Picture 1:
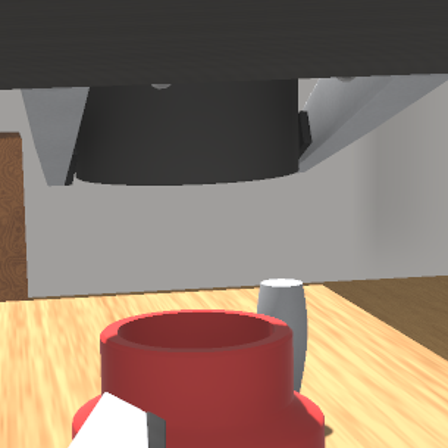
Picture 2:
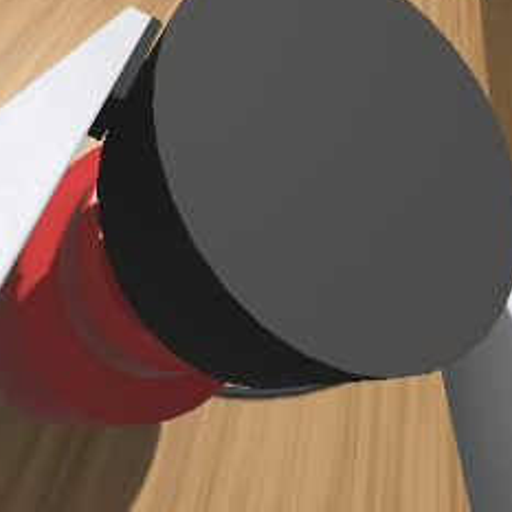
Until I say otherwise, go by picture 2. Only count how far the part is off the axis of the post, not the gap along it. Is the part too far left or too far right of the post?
left
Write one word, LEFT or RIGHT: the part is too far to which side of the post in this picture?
LEFT
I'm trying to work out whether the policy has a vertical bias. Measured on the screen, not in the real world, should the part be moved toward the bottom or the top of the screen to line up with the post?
Top
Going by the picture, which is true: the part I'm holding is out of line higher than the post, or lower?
lower
